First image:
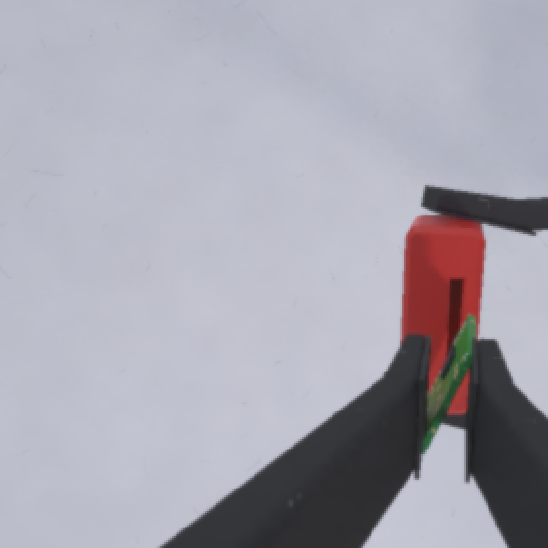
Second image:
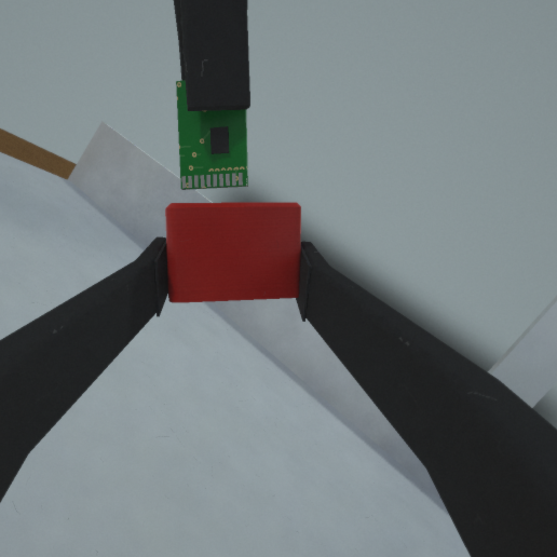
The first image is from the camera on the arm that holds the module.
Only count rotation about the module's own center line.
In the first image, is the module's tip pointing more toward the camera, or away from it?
away

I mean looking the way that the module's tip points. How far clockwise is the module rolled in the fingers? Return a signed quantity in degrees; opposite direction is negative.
+22

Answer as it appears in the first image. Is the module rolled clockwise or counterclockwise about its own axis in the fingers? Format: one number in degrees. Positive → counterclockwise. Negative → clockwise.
-22

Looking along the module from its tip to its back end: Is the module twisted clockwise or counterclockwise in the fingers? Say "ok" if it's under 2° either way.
counterclockwise
